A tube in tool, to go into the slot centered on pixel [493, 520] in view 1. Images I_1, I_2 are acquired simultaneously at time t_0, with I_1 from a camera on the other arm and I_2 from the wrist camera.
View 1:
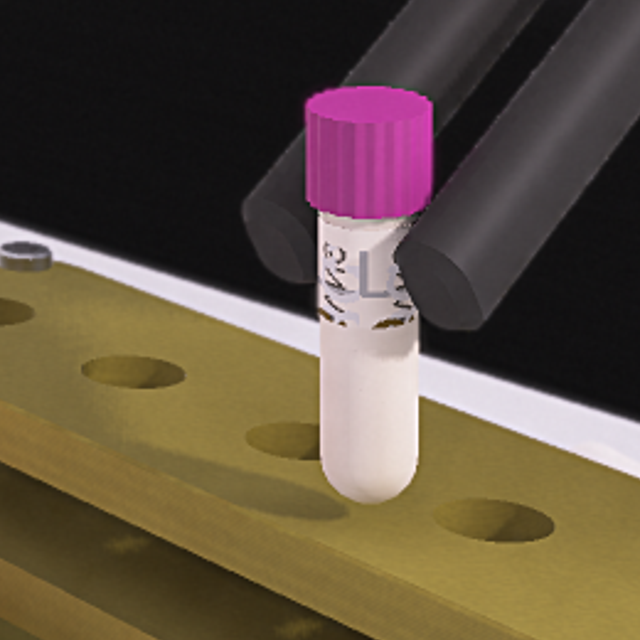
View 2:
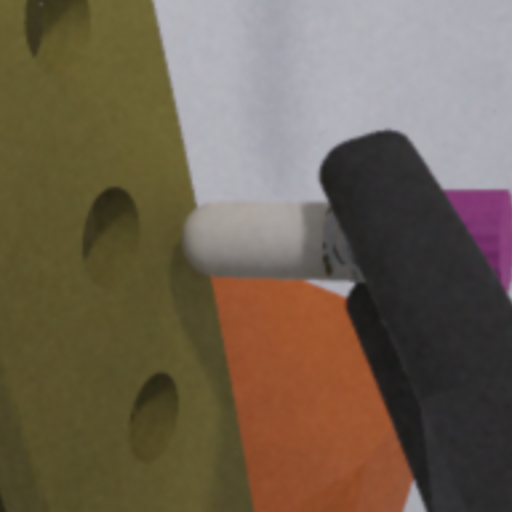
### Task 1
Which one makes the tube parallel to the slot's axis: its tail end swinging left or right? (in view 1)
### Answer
Right

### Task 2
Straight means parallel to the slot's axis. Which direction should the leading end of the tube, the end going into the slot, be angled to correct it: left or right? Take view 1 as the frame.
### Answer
left

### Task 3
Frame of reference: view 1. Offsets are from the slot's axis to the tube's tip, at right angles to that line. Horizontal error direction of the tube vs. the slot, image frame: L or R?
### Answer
L

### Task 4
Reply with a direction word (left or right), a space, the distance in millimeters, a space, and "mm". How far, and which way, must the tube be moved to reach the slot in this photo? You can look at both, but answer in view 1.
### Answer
right 11 mm

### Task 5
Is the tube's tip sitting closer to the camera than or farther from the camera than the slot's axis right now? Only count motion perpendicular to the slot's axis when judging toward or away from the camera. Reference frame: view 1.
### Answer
Closer

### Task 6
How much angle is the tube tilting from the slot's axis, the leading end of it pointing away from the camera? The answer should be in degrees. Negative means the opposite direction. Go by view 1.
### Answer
5
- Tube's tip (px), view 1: (368, 498)
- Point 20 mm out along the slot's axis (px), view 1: (509, 302)
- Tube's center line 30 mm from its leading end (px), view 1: (368, 174)
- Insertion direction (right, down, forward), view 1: [-0.03, 0.98, 0.18]
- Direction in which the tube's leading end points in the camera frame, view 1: [0.04, 0.97, 0.26]
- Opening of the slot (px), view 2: (112, 237)
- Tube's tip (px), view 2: (184, 238)
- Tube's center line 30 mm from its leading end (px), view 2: (448, 241)
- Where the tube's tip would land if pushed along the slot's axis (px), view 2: (168, 236)
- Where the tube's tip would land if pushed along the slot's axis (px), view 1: (367, 521)
